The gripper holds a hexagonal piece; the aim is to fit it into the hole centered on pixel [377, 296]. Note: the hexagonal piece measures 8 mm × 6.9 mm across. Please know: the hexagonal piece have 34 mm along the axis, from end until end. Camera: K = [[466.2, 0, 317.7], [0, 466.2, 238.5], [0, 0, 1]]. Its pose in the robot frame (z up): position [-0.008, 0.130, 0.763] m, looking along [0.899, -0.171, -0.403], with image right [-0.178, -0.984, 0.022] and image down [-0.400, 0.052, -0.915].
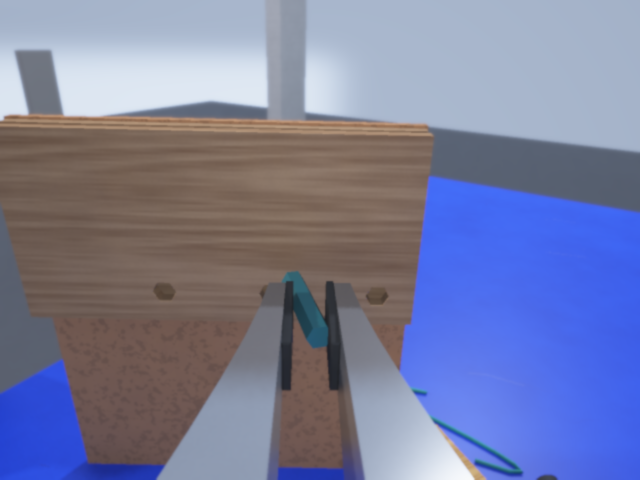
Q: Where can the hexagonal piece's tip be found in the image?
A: [292, 280]
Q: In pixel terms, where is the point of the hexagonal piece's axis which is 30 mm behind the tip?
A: [315, 328]
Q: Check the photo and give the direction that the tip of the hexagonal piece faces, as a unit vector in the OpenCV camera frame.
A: [-0.27, -0.40, 0.88]
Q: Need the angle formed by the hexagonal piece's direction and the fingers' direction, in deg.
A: 14 deg
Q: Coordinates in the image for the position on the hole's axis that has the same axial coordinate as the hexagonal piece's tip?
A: [379, 305]
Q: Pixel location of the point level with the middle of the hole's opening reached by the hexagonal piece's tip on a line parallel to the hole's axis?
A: [293, 272]
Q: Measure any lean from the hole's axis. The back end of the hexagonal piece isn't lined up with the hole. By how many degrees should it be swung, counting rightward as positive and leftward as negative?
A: -16°
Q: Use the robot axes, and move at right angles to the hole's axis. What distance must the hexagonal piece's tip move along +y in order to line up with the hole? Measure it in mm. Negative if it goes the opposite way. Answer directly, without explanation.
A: -30.5
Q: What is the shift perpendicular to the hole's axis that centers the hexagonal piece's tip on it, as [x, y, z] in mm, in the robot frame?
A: [-5.7, -30.5, -9.3]
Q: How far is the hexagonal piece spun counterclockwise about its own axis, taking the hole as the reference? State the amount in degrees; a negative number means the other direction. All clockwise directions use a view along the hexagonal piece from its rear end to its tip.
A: 0
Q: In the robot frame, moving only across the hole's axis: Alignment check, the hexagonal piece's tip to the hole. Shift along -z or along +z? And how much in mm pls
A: -z, 9.3 mm
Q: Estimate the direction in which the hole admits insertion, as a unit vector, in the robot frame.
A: [0.98, -0.18, 0.00]
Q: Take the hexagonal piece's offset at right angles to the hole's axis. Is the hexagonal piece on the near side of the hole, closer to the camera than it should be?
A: Yes
